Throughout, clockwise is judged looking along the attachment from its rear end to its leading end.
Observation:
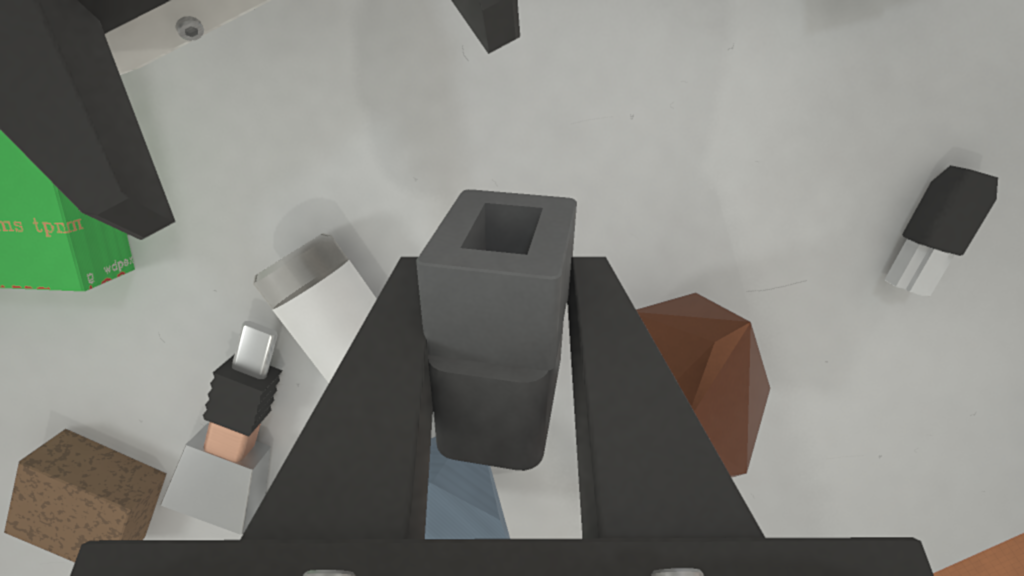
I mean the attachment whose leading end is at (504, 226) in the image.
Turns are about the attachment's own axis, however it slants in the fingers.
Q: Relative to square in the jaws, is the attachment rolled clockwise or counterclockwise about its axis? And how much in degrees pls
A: 12° counterclockwise
